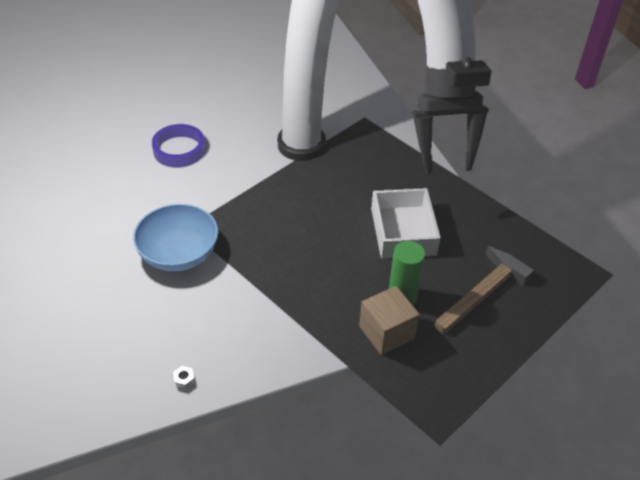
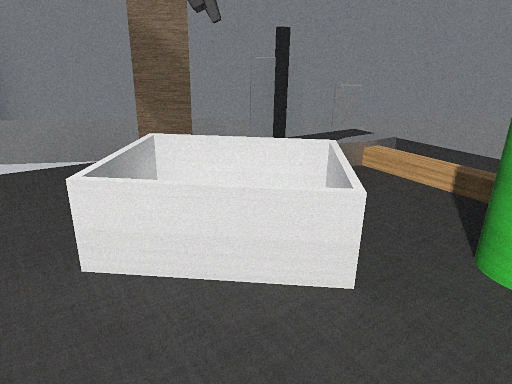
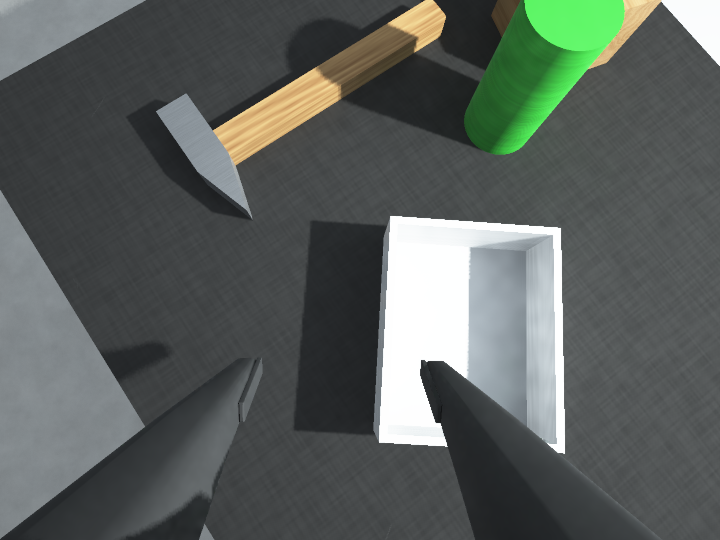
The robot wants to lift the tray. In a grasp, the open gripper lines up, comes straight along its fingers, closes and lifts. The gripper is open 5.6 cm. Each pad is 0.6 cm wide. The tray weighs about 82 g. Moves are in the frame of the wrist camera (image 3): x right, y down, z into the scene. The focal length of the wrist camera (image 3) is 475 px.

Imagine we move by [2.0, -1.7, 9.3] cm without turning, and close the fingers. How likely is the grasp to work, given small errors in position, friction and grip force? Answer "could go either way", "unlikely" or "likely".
likely

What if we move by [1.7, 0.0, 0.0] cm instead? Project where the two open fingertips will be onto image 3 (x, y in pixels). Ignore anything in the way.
[309, 365] and [466, 367]

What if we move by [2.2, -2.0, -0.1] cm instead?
[324, 308] and [482, 311]

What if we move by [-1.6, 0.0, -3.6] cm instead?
[178, 391] and [379, 393]
